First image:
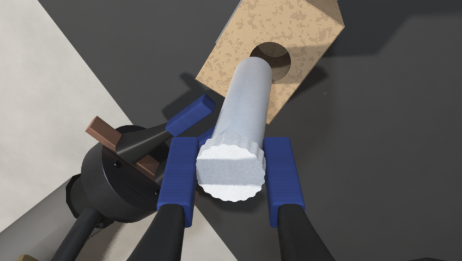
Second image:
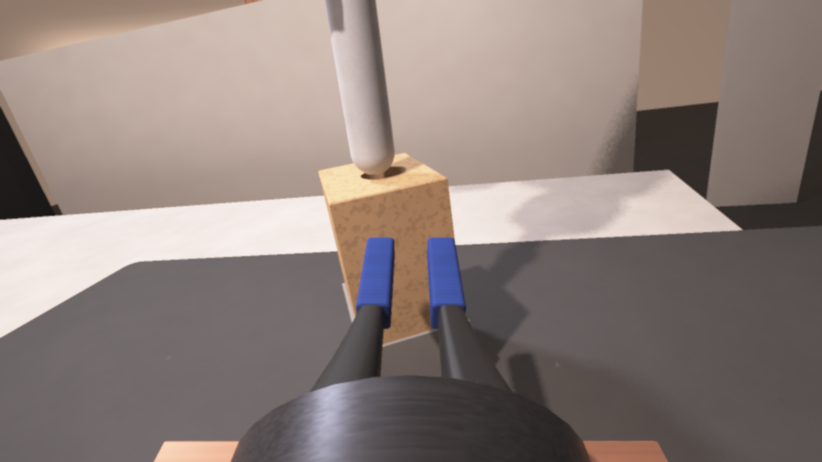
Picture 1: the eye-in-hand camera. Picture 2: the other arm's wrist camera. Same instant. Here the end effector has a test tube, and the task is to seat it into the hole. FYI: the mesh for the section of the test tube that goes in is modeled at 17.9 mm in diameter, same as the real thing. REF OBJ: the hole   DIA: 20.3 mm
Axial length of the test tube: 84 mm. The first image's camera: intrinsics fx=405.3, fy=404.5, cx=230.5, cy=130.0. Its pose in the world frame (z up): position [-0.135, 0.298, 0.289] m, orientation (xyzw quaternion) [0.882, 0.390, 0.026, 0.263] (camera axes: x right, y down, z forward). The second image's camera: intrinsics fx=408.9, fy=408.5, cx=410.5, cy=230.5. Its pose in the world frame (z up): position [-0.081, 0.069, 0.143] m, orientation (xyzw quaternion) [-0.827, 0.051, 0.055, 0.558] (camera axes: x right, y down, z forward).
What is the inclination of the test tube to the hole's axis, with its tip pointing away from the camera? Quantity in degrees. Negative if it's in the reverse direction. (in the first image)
-2.1
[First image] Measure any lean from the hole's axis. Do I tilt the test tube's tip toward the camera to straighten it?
No.
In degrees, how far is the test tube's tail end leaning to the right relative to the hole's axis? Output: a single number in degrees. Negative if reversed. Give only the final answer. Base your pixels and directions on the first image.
1.2
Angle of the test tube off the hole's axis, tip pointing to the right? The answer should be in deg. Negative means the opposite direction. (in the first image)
-1.2
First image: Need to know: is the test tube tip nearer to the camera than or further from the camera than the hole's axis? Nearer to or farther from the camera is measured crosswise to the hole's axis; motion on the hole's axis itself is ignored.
Further
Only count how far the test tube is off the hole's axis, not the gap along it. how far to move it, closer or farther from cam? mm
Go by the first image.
closer, 4.4 mm
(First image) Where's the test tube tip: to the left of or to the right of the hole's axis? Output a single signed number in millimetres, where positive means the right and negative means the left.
-6.0
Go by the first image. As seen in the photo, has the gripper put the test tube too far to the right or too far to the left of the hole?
It has put it too far to the left.
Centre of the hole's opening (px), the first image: (269, 62)
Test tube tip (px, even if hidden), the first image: (255, 68)
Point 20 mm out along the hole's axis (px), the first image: (266, 77)
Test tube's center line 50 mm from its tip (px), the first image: (242, 120)
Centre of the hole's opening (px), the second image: (383, 172)
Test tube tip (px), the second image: (376, 173)
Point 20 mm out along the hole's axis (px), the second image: (375, 125)
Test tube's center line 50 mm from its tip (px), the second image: (356, 41)
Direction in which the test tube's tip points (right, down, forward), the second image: [0.11, 0.91, 0.39]
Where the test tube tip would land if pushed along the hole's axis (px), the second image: (376, 177)
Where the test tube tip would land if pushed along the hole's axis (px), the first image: (255, 67)
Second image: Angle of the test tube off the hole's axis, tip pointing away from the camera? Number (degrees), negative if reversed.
1.3
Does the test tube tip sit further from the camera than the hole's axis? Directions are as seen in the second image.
No
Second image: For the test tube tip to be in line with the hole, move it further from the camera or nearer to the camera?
Further
